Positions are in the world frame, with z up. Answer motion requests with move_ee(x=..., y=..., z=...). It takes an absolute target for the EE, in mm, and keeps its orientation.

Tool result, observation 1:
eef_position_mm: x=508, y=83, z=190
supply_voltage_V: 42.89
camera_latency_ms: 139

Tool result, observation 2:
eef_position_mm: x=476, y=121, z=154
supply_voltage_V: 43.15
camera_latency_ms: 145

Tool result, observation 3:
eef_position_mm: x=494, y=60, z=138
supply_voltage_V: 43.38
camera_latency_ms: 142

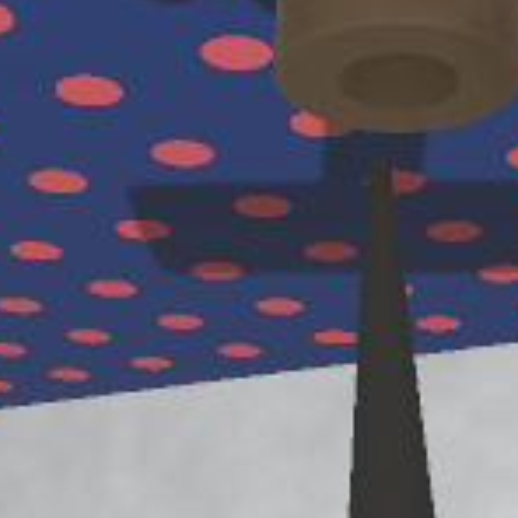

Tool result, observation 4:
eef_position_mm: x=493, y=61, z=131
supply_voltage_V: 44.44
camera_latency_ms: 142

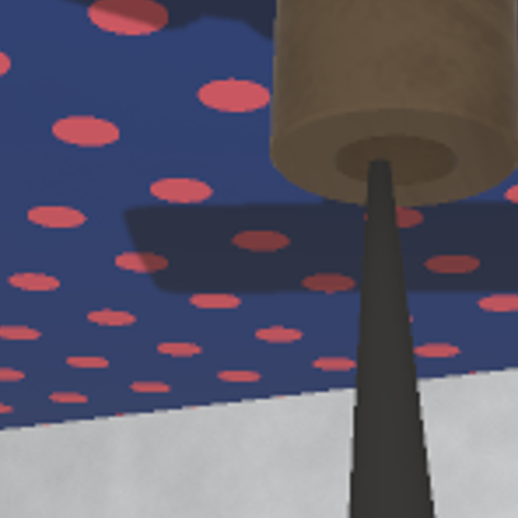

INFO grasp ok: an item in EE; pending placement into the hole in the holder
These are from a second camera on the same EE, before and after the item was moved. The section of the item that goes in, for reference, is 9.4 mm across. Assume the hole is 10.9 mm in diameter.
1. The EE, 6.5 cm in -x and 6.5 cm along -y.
move_ee(x=428, y=-4, z=131)

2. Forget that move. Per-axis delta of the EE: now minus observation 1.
x=-15, y=-22, z=-59

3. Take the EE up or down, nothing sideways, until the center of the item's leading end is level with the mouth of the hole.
move_ee(x=493, y=61, z=131)
